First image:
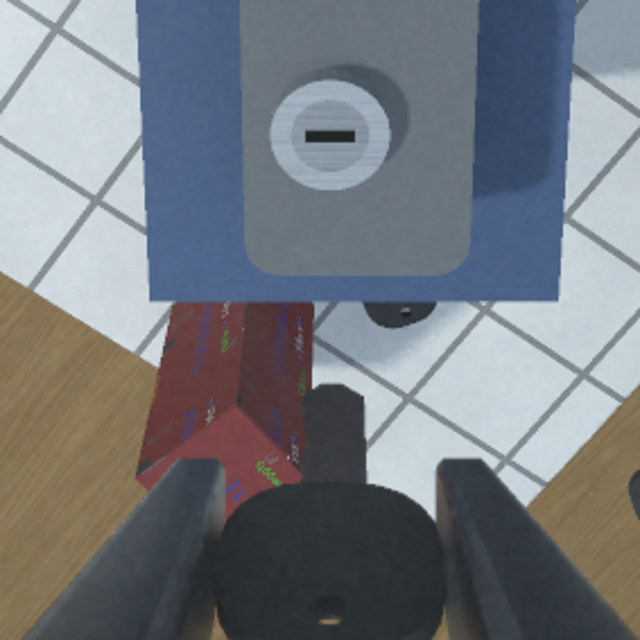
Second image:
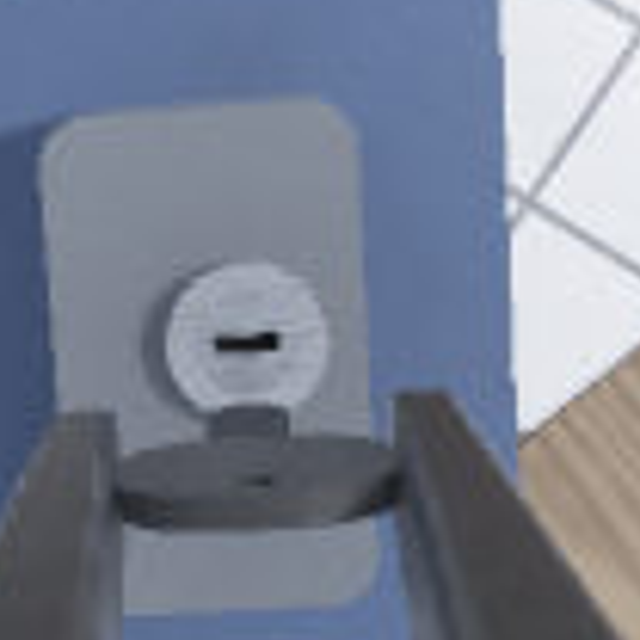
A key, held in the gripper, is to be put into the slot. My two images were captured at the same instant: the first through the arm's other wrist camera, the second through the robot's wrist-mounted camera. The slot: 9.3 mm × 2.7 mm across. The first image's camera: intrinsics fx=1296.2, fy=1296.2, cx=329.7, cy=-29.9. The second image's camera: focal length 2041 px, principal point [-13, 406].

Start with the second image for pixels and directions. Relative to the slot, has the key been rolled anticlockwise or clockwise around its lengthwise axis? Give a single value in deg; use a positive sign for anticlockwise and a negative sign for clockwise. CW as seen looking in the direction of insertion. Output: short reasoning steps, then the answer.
Across its tip, its midline runs from [237, 414] to [262, 412]
Matched to the slot, that would run from [237, 414] to [262, 412]
So it's rolled about 0°
=> 0

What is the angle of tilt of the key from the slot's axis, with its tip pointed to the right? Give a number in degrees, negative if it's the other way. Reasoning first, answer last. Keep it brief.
Tip at [249, 413]
30 mm back along its center line: [254, 473]
If it were straight, that would be at [253, 474]
The difference has a component of 1.1 px to the right
At about 11.09 px/mm, that's 1.1 / 11.09 = 0.1 mm
Its back end leans asin(0.1 / 30) = 0° that way
=> 0

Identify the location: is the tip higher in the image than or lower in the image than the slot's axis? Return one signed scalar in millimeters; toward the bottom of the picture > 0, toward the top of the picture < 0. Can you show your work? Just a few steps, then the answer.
Tip at [249, 413], slot at [247, 343]
Gap along the axis ≈ 74.2 mm
Pushed straight in, it lands at [243, 315]
Its miss has a component of 28.0 px toward the top of the picture
Scale that way ≈ 7.02 px/mm
Offset = 28.0 / 7.02 = 4.0 mm
=> -4.0
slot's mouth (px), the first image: [330, 136]
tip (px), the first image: [331, 389]
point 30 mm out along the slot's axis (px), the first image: [329, 210]
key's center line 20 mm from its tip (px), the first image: [330, 489]
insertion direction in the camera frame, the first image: [0.00, -0.29, 0.96]
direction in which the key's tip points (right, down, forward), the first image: [0.00, -0.29, 0.96]
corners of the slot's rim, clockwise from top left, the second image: [213, 336], [280, 332], [281, 351], [214, 355]
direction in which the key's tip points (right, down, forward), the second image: [0.11, -0.18, 0.98]
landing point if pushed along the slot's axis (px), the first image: [331, 155]

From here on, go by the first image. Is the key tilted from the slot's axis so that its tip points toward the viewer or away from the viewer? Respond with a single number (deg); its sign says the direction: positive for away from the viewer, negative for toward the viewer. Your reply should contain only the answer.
0
